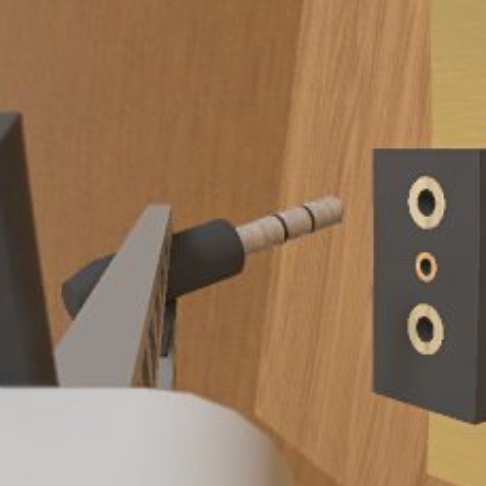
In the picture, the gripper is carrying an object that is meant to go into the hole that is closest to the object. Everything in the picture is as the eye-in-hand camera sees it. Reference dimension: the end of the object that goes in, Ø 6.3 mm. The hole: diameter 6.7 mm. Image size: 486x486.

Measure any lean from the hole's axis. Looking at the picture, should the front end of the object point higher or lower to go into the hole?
lower
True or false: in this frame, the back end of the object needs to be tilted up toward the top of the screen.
True
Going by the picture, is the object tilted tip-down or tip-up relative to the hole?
tip-up
